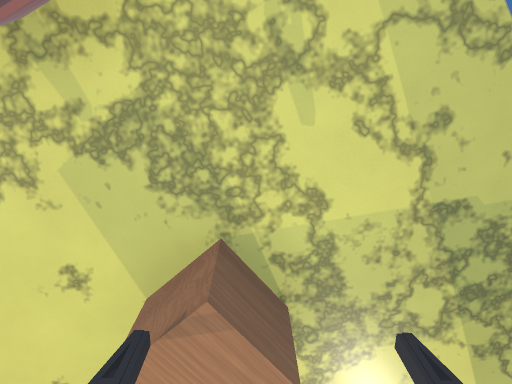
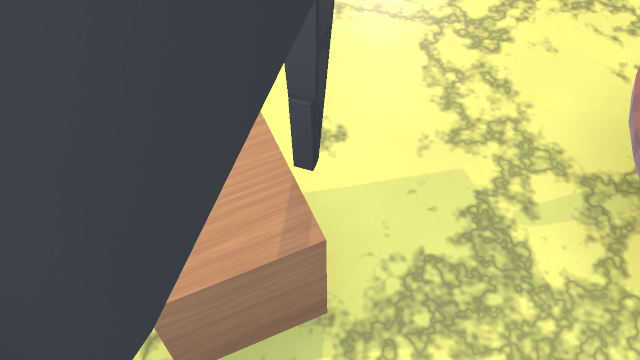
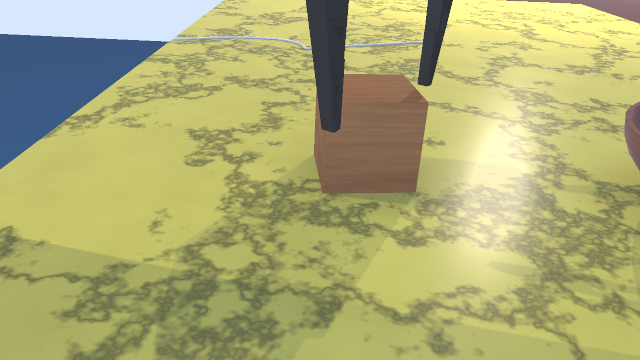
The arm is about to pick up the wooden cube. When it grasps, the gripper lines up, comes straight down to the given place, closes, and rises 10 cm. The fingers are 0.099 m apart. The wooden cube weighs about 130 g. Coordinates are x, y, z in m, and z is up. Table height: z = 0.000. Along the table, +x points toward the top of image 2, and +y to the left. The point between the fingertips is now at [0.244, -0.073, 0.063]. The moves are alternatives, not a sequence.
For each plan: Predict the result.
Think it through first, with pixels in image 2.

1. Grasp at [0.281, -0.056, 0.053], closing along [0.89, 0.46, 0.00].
Open fingertips: [165, 114] and [272, 331]
Their height above the table: 0.053 m
Way in: clear.
The fingers overlap it by 0.008 m from their tips.
Width at the pads: 0.060 m
Once gripped, the pads press on it head-on.
Weight: about 130 g
Center of mass: [220, 243], 0.001 m horizontally from the middle of where it's gripped
The pads can hold that.
Answer: It's held firmly, and lifts cleanly.

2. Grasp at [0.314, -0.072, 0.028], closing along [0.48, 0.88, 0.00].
Open fingertips: [169, 129] and [376, 223]
Their height above the table: 0.028 m
Way in: clear.
The fingers overlap it by 0.033 m from their tips.
They meet a corner or a slope.
That's too steep for friction to hold.
Answer: It slips out as the fingers close.

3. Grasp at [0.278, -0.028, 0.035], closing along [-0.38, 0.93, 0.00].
Open fingertips: [5, 291] and [268, 199]
Their height above the table: 0.035 m
Way in: a finger hits the wooden cube at [264, 152].
Answer: A finger hits the wooden cube on the way in.

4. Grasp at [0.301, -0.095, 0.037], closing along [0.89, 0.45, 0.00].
Open fingertips: [270, 100] and [388, 291]
Their height above the table: 0.037 m
Way in: clear.
Between the pads: nothing. They close 0.009 m to the side of it.
Answer: The fingers miss it, and close on air.

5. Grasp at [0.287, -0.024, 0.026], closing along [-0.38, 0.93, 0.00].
Open fingertips: [13, 276] and [263, 191]
Their height above the table: 0.026 m
Way in: a finger hits the wooden cube at [256, 132].
Answer: A finger hits the wooden cube on the way in.
